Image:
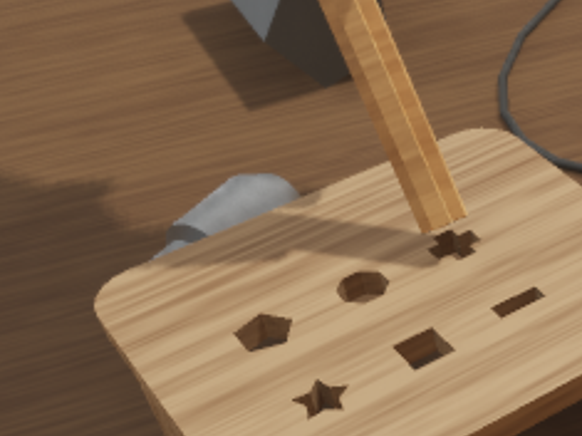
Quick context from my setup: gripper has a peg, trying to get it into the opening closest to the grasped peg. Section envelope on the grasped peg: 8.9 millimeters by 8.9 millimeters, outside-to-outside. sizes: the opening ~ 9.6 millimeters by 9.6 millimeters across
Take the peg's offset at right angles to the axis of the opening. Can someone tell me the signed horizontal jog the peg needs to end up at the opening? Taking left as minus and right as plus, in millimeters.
+0.9 mm
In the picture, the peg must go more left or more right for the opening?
More right
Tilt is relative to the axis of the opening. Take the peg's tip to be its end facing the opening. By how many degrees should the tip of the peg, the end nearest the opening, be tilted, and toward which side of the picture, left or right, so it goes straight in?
12.6° to the left
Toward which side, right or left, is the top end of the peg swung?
left
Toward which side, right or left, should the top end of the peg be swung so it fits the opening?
right
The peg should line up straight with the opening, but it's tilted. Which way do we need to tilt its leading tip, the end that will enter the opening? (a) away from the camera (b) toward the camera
a
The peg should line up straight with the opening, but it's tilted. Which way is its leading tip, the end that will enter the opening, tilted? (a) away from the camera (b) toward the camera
b
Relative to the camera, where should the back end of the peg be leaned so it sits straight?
Toward the camera
